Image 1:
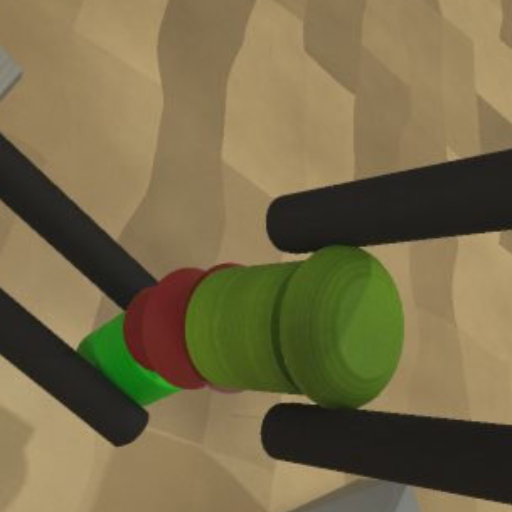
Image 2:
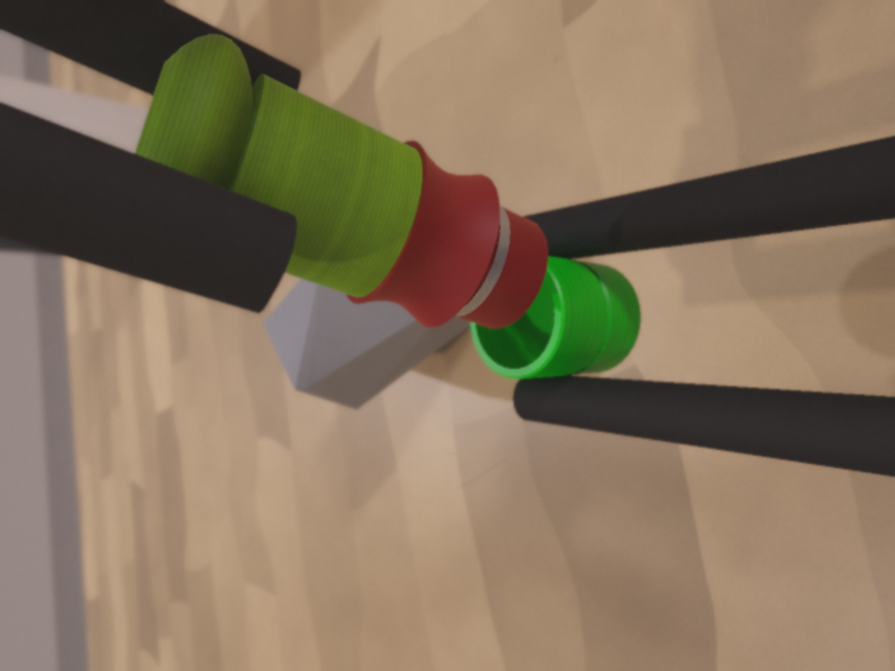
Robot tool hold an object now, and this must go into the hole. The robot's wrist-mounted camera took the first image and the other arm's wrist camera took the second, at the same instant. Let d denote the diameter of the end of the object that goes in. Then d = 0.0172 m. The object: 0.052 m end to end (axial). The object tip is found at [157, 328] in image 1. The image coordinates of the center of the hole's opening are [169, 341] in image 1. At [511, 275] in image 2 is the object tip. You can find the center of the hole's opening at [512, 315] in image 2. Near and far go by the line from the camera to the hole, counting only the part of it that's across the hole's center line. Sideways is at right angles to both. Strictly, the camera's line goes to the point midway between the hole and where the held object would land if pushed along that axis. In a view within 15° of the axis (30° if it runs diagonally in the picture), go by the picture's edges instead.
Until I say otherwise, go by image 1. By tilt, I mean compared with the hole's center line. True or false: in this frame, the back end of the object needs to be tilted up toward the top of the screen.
True
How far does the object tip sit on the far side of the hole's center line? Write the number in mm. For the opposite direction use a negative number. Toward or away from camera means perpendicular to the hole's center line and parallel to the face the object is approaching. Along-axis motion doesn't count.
-8.2
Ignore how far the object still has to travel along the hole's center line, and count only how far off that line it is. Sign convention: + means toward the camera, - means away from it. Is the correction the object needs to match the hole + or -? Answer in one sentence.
The correction is -.
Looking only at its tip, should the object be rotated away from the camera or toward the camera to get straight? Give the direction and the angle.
Toward the camera, 9.3°
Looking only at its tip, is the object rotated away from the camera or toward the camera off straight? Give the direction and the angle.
Away from the camera, 9.3°
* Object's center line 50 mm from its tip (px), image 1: [360, 327]
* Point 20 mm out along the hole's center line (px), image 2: [420, 313]
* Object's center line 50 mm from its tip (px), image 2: [161, 132]
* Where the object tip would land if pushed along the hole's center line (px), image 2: [544, 278]
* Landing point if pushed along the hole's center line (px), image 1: [135, 341]
